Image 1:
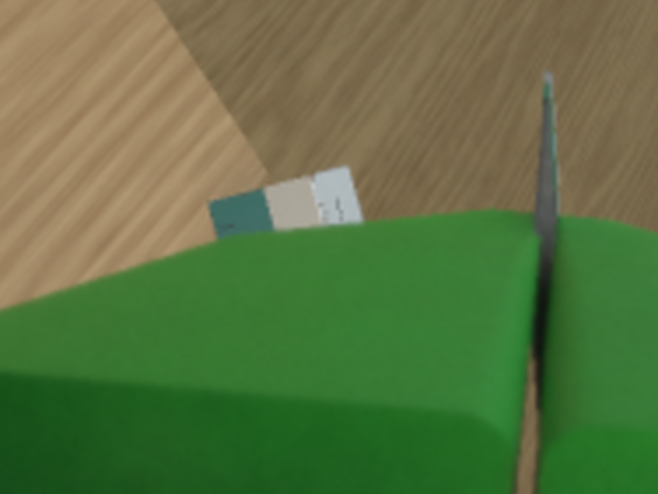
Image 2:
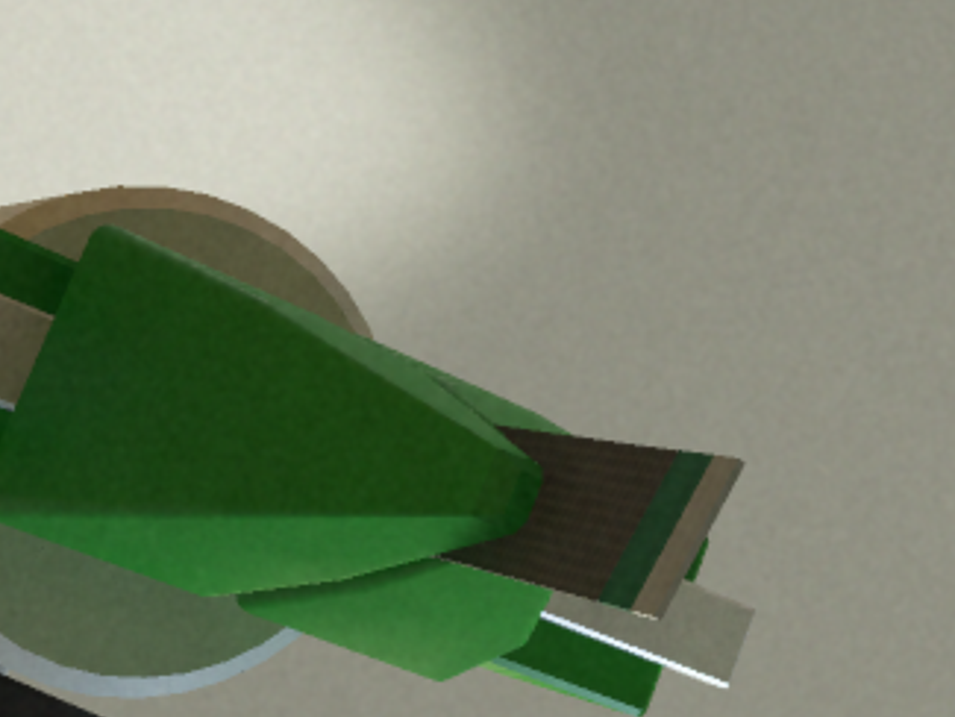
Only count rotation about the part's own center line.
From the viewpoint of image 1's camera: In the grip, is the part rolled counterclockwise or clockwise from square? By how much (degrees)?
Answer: counterclockwise, 8°
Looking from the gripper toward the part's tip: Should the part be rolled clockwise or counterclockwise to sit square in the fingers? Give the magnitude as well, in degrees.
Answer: clockwise, 8°
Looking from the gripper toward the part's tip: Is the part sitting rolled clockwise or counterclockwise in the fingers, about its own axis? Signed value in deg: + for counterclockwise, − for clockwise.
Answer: 8
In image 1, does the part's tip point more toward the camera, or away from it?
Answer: away
